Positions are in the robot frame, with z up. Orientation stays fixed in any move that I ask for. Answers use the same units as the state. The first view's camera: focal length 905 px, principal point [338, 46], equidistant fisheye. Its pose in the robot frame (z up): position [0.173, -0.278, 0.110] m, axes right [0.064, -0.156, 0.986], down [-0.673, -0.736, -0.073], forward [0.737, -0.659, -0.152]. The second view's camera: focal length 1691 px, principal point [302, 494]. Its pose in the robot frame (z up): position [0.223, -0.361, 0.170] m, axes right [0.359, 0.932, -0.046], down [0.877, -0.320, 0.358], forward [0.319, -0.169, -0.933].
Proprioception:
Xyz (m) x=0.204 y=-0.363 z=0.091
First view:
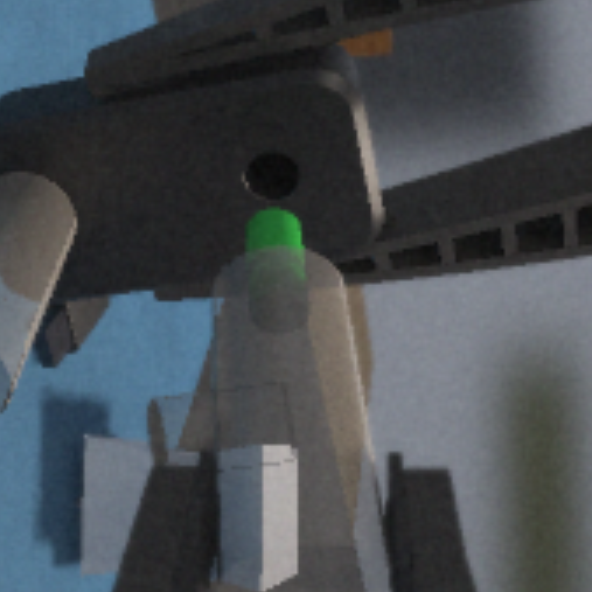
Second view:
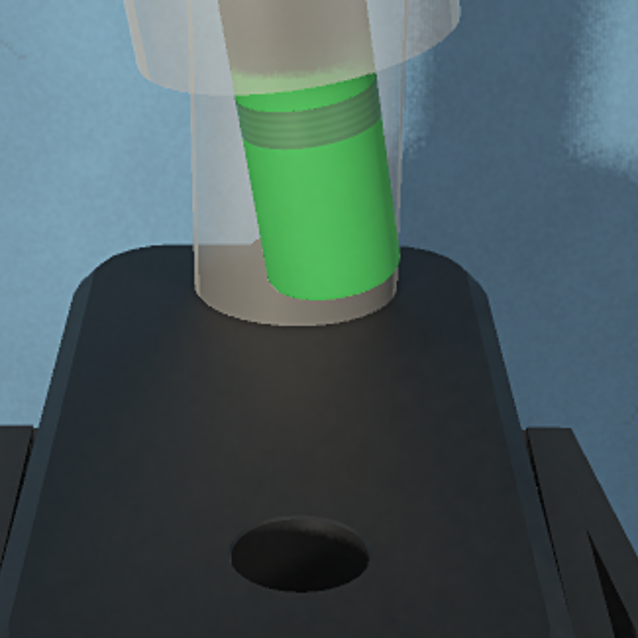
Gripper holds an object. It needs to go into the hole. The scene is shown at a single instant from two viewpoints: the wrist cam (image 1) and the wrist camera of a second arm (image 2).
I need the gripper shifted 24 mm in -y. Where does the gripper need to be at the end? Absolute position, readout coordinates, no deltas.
x=0.204 y=-0.387 z=0.091
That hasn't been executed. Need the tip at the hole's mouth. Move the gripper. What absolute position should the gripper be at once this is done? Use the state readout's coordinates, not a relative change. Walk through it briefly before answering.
Now at x=0.204 y=-0.363 z=0.091
Move by x=0.016 y=-0.008 z=-0.004
x: 0.204 + 0.016 = 0.220
y: -0.363 - 0.008 = -0.371
z: 0.091 - 0.004 = 0.087
Answer: x=0.220 y=-0.371 z=0.087
